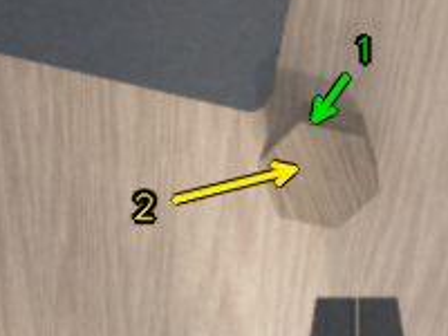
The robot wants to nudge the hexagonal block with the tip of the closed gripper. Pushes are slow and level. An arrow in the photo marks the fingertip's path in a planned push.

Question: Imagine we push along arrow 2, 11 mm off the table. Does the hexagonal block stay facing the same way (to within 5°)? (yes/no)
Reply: yes
